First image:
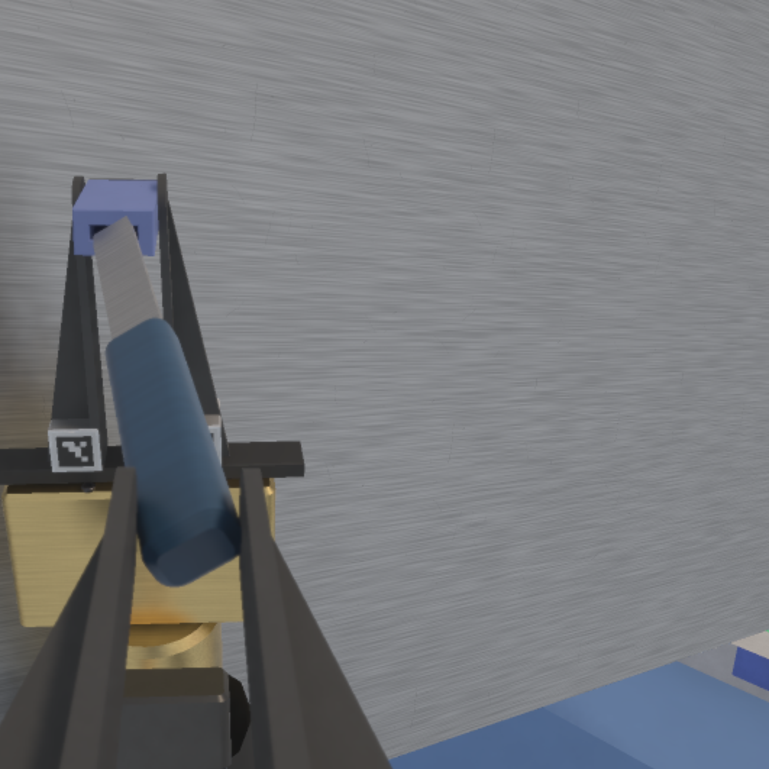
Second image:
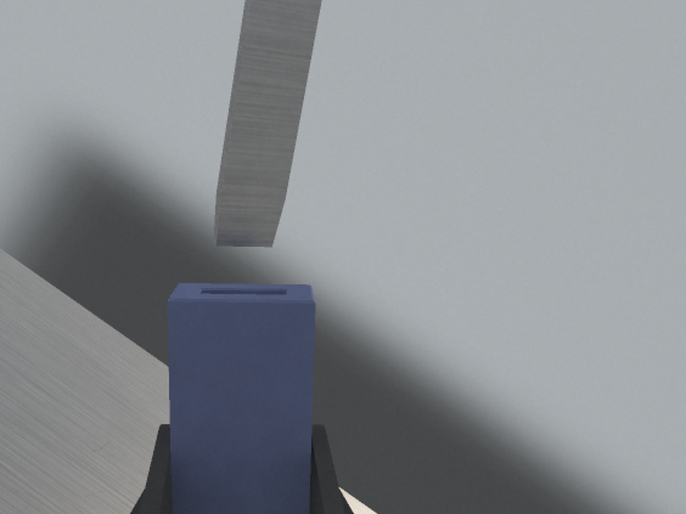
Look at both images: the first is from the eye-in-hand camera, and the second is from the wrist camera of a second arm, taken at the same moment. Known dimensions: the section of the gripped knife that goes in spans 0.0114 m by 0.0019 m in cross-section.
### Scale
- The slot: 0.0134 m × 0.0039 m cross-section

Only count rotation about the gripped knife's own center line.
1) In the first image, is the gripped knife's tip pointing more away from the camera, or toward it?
Away

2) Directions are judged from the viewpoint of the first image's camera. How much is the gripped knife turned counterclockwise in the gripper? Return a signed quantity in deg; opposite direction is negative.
30

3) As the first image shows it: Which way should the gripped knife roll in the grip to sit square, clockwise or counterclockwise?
Clockwise
